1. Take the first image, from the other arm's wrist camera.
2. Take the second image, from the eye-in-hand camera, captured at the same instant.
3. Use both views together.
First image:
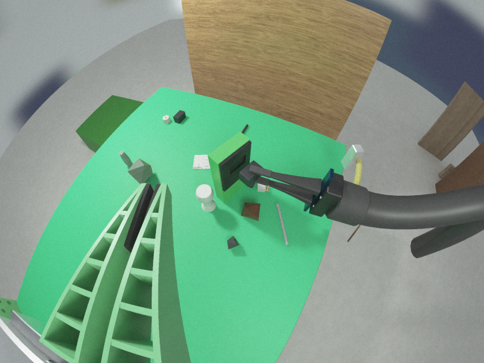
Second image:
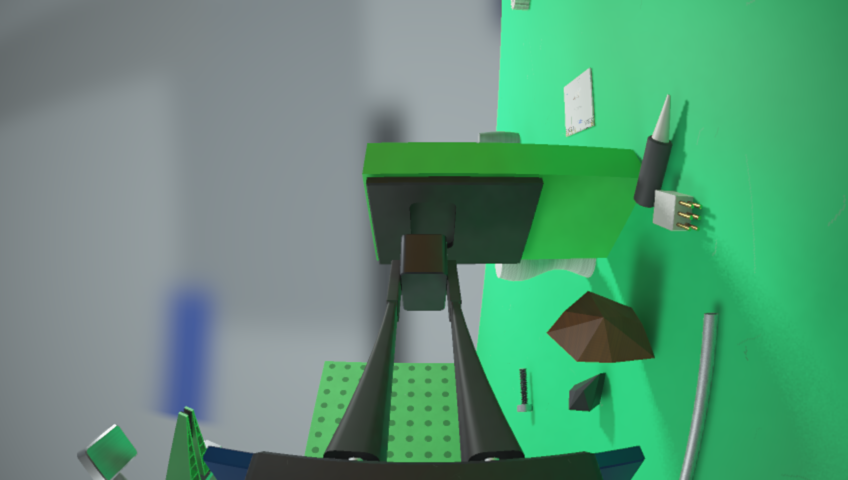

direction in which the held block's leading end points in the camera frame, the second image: [0.00, -0.79, 0.61]
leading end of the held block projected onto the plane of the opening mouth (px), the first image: [238, 162]
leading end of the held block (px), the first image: [246, 169]
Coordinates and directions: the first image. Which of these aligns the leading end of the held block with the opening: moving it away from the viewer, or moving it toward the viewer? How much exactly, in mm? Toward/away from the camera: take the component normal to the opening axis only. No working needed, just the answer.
away, 4 mm
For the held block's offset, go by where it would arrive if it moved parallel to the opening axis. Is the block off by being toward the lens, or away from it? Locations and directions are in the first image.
Toward the lens, 4 mm.
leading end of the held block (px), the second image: [424, 255]
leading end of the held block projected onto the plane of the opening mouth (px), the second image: [424, 227]
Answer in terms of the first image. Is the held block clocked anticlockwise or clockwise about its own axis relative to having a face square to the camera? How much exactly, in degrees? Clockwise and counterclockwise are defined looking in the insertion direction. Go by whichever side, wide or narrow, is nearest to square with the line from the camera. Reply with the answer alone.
clockwise, 27°
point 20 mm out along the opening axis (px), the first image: [246, 171]
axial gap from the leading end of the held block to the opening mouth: 20 mm
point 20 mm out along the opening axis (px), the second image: [433, 256]
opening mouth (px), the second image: [432, 227]
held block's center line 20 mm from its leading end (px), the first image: [254, 176]
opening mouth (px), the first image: [238, 164]
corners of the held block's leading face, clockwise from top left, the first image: [238, 172], [253, 159], [252, 166], [238, 178]
